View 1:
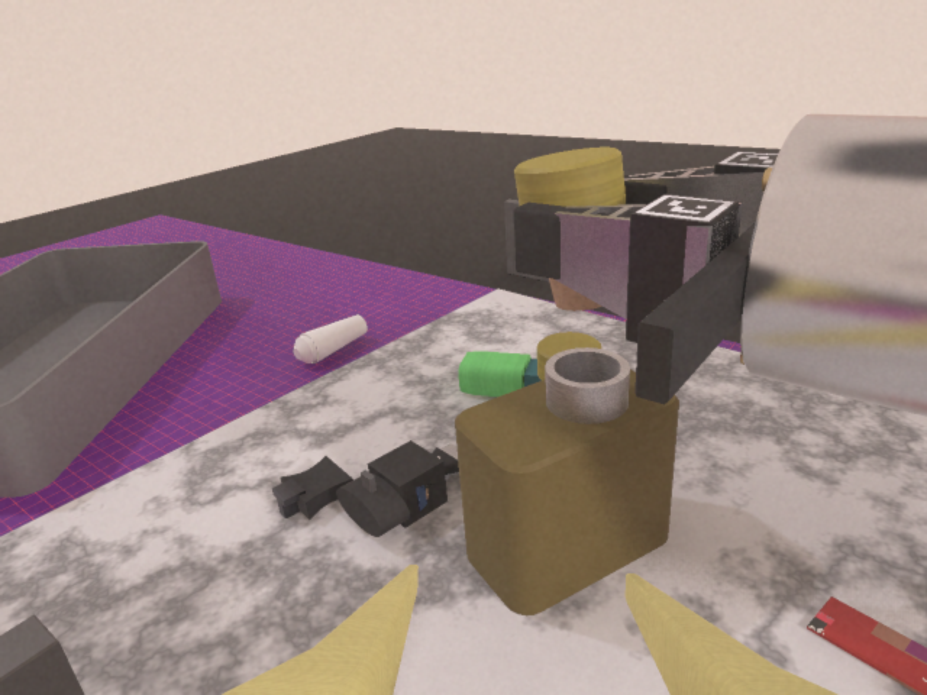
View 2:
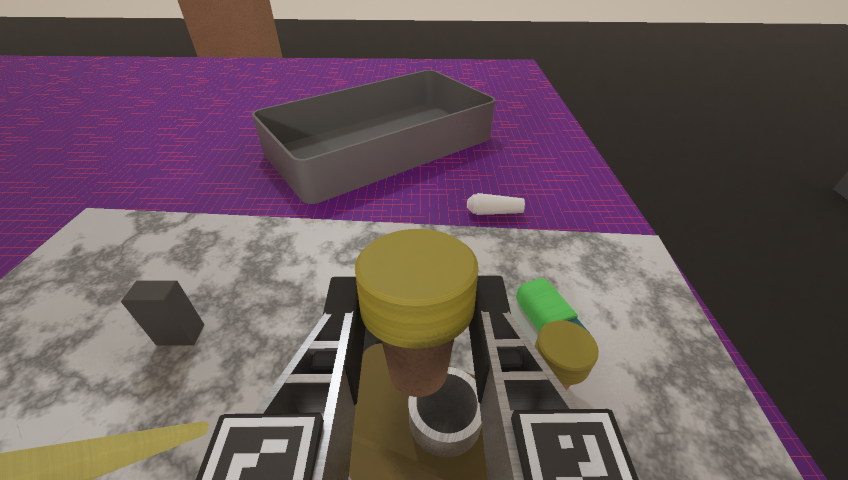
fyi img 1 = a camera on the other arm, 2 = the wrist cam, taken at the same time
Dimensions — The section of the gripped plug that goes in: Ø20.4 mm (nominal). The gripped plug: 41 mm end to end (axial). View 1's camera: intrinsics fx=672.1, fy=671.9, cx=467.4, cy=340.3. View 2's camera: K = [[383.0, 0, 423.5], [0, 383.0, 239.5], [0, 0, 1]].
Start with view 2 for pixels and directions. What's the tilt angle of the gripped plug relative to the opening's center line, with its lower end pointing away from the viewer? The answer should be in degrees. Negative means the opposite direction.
-8

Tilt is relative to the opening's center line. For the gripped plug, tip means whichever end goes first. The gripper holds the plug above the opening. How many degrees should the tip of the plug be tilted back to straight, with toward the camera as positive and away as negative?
-8°

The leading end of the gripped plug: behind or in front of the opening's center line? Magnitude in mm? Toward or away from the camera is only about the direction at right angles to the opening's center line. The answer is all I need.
5 mm in front

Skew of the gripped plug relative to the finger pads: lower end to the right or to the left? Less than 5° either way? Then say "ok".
ok

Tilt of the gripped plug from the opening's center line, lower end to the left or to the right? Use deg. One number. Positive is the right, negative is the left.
+1
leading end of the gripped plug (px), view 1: (584, 300)
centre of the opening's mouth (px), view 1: (587, 366)
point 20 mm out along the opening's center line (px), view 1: (587, 309)
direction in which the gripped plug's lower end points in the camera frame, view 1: [0.18, 0.91, 0.37]
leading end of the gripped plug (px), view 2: (418, 371)
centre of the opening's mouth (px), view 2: (446, 401)
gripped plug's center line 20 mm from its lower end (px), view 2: (417, 322)
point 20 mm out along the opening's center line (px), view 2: (449, 371)
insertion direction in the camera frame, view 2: [-0.01, 0.75, 0.66]
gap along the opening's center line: 28 mm
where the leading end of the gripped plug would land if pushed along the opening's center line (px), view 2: (418, 413)
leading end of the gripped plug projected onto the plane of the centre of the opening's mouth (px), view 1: (583, 383)

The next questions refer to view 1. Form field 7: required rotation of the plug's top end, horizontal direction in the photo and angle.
Right, 7°

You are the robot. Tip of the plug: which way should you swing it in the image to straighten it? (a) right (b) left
b

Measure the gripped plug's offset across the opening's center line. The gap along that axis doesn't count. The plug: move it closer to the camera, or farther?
Farther

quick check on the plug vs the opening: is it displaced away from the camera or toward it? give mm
toward the camera, 11 mm
